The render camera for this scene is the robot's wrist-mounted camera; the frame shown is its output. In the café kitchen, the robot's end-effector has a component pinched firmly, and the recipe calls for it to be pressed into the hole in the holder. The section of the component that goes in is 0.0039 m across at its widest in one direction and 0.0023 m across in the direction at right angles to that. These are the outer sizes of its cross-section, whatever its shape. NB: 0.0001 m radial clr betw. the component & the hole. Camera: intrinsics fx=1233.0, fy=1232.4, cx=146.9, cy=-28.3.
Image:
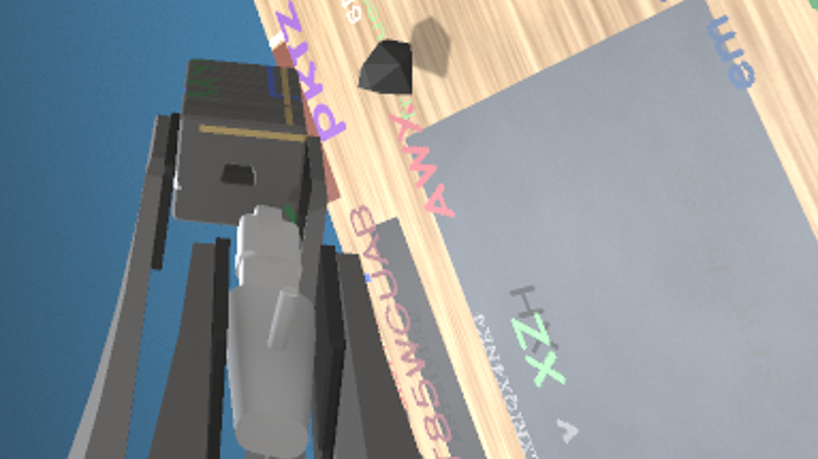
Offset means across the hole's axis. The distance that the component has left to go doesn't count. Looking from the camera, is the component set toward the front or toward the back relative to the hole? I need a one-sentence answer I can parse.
It is set toward the back.
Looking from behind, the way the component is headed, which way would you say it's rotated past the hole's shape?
Clockwise.
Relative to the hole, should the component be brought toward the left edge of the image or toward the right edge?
It should be brought toward the left edge.
